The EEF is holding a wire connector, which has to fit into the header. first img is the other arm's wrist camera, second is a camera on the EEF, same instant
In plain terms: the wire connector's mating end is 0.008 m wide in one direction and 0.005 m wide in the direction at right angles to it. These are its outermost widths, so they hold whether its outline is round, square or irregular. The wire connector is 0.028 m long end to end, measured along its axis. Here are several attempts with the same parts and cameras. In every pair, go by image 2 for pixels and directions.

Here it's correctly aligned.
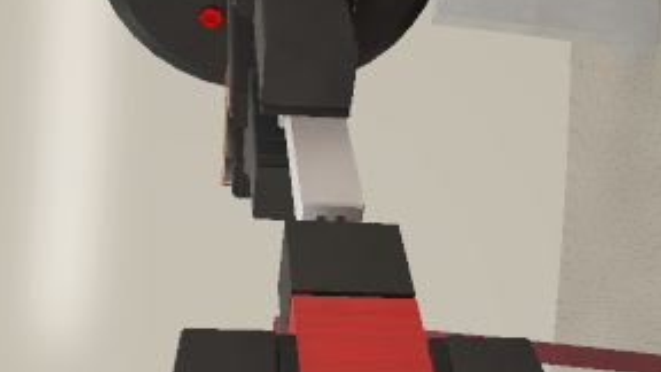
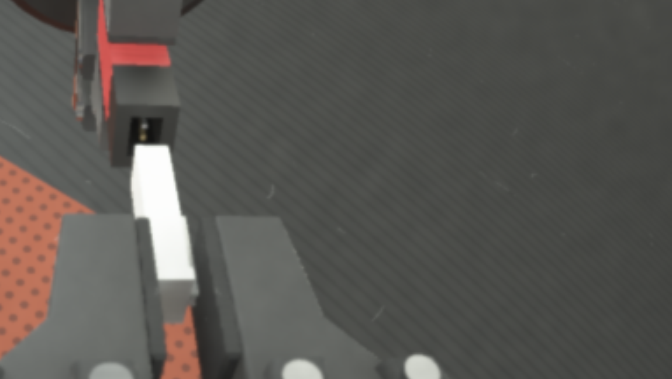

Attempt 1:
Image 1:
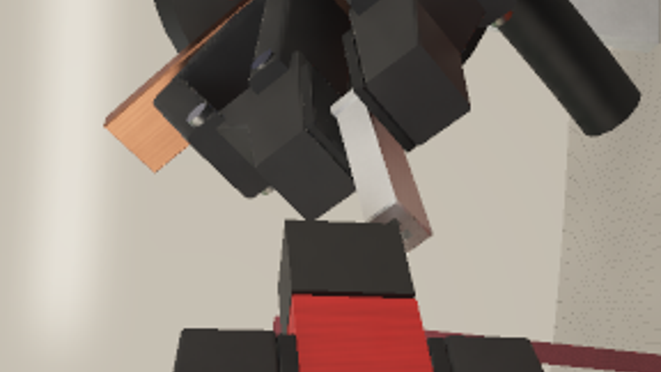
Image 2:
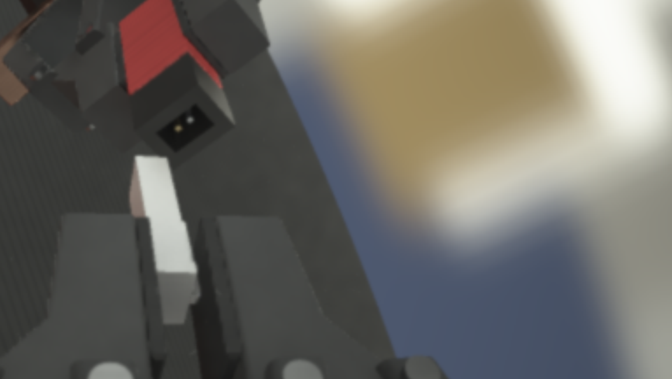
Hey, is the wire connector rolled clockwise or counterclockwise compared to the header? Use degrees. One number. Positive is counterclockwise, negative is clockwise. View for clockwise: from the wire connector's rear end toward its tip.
43
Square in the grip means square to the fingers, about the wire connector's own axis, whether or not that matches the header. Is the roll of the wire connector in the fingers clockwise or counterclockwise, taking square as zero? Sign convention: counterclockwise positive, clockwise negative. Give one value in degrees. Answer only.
-2
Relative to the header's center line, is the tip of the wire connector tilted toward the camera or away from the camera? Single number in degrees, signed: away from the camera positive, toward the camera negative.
0
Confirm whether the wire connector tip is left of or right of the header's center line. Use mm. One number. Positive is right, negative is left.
-8

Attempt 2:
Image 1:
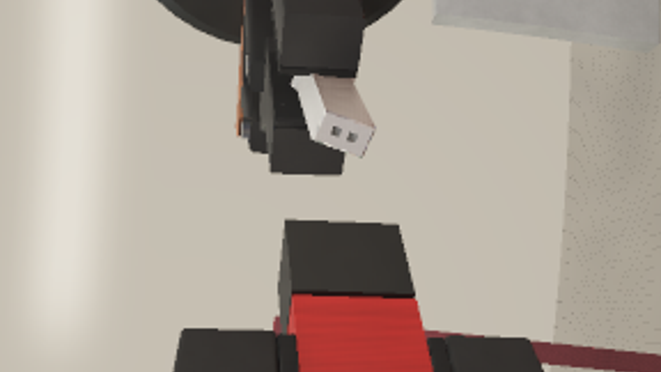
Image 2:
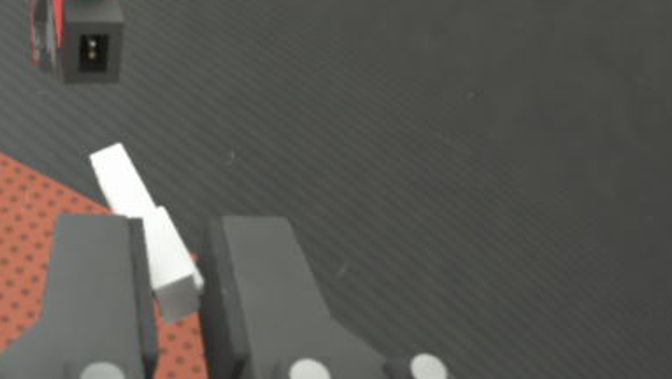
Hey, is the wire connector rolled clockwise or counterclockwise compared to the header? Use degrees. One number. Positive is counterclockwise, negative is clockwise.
18
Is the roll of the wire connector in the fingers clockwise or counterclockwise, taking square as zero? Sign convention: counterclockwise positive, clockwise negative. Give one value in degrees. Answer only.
18
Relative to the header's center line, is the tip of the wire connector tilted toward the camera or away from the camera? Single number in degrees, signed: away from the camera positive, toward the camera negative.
-3
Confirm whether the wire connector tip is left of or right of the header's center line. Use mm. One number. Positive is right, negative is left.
-1

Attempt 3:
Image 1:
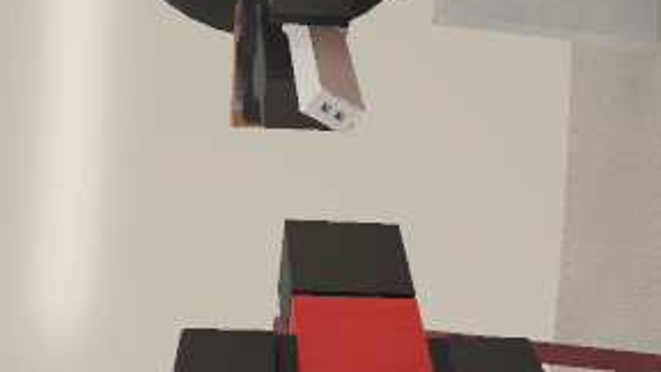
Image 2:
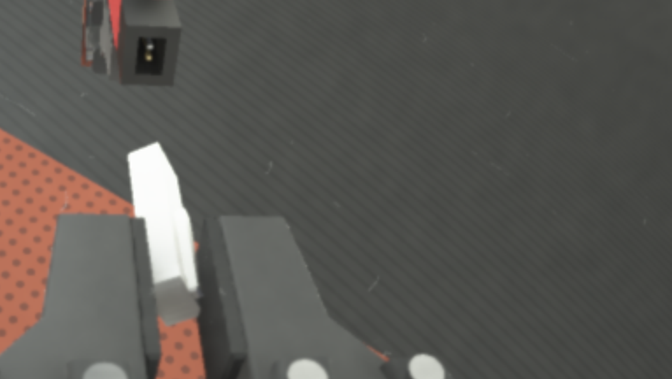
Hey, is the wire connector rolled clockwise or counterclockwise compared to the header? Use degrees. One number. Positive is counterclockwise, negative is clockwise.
29
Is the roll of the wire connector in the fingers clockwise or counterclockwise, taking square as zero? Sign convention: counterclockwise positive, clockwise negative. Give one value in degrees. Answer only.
29
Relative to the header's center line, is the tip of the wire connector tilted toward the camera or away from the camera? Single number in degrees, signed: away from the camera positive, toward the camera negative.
0
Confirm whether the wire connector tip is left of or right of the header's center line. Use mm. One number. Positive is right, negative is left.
-3
